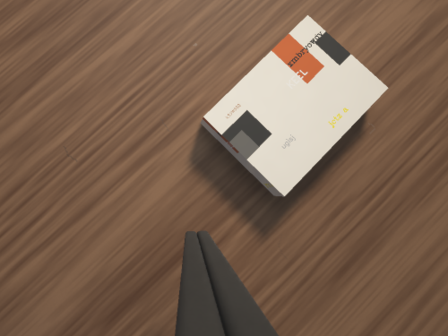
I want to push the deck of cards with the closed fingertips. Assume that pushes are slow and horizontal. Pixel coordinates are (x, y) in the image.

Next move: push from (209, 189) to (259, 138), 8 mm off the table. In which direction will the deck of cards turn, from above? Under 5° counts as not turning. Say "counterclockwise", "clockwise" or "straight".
straight
